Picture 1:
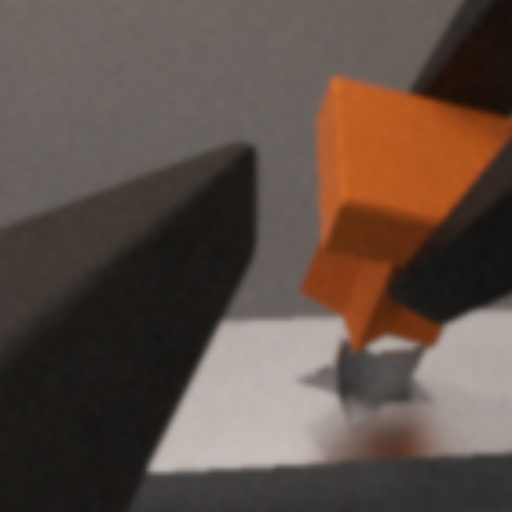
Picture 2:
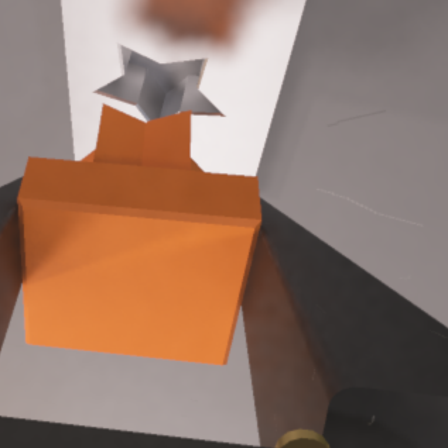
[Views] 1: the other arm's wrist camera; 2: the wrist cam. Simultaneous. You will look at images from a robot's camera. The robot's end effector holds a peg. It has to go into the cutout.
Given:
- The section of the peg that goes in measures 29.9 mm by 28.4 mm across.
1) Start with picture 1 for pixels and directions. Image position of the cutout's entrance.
(370, 376)
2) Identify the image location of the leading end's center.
(372, 307)
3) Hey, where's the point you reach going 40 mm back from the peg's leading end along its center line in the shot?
(437, 158)
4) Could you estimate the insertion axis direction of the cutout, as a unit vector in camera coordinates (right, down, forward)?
[-0.04, 0.88, 0.48]
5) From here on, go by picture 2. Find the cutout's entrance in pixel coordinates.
(159, 90)
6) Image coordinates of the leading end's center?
(142, 151)
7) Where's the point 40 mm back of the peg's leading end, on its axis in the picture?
(130, 290)
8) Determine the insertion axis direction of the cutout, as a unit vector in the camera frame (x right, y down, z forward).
[0.27, -0.82, 0.50]
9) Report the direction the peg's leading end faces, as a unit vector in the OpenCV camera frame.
[0.13, -0.66, 0.74]
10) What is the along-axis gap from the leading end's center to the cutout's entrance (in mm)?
18 mm
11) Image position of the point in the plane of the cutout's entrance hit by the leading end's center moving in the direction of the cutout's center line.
(159, 90)
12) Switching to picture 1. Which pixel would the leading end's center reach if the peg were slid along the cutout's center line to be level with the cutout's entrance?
(371, 376)
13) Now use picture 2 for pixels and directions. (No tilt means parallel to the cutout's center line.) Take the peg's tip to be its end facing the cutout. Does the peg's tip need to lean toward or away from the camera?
It needs to lean toward the camera.
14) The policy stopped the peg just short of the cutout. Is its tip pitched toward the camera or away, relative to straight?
Its tip is pitched away from the camera.
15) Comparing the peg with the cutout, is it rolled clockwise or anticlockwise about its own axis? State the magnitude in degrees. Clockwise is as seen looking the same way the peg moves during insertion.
0 degrees
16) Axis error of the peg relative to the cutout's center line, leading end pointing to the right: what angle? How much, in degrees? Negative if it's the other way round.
-6
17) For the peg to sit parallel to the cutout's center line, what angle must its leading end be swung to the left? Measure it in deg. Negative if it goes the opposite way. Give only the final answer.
-6
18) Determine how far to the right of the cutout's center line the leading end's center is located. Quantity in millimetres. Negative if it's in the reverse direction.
0
